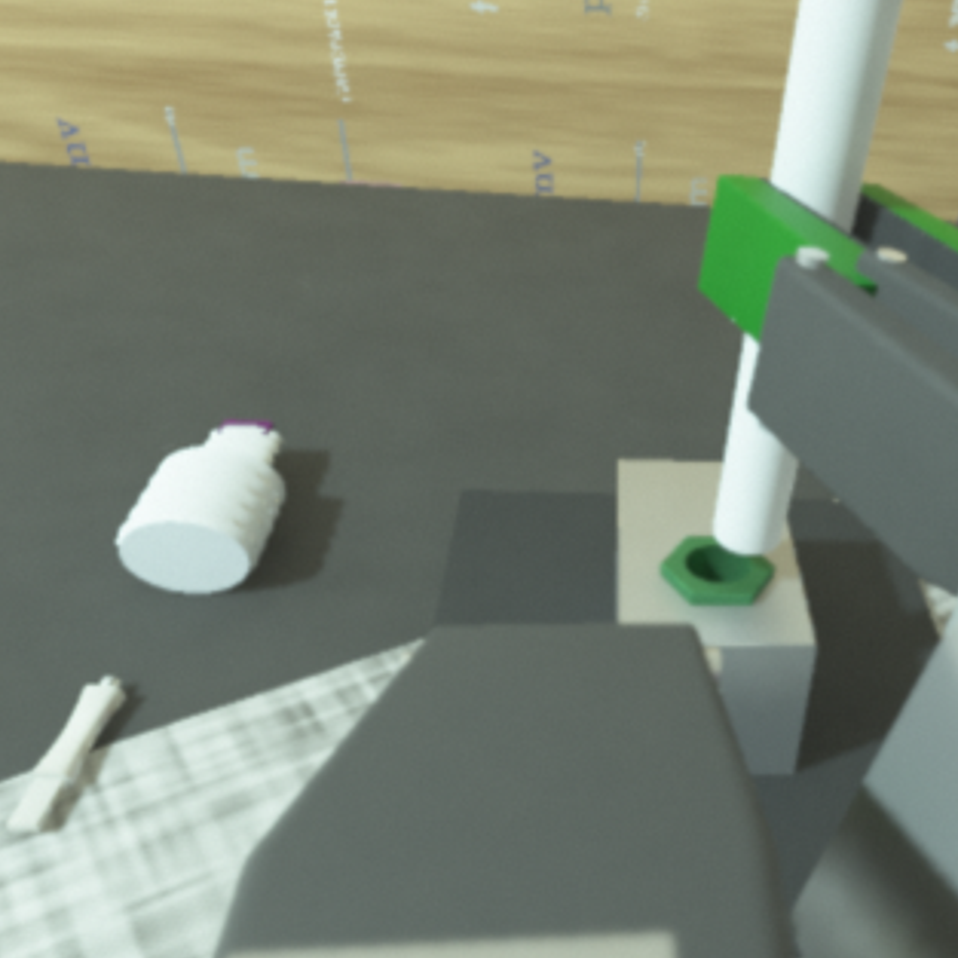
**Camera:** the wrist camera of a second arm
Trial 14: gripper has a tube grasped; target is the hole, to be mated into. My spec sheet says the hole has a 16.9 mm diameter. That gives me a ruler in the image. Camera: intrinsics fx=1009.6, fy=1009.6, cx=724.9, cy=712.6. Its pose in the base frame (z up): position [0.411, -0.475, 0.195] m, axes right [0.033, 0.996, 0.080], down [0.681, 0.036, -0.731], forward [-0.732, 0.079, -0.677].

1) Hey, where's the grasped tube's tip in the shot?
(747, 533)
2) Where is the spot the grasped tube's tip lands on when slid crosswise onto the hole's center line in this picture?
(720, 533)
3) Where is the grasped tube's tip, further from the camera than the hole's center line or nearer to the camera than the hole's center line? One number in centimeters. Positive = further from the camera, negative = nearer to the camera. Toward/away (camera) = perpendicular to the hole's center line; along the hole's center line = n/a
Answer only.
0.15
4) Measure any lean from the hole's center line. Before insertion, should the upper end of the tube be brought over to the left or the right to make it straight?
left
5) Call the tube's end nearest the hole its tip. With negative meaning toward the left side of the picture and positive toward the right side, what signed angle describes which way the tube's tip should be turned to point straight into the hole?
+4°
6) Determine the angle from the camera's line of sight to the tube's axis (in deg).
54 deg
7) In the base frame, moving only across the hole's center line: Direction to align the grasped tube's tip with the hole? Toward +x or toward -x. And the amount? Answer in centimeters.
+x, 0.09 cm
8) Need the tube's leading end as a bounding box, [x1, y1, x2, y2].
[714, 512, 780, 554]
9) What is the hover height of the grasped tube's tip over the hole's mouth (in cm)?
0.87 cm
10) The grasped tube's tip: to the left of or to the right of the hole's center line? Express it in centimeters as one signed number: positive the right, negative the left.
0.64
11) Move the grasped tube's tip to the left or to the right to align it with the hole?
left
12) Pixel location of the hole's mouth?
(718, 563)
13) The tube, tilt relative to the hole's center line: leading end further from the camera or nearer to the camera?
further
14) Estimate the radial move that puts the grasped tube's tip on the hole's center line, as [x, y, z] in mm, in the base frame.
[0.9, -6.5, 0.0]
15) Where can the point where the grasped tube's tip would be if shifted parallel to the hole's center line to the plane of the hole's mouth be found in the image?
(744, 562)
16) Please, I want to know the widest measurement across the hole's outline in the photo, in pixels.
68 px
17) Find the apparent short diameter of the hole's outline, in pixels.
38 px
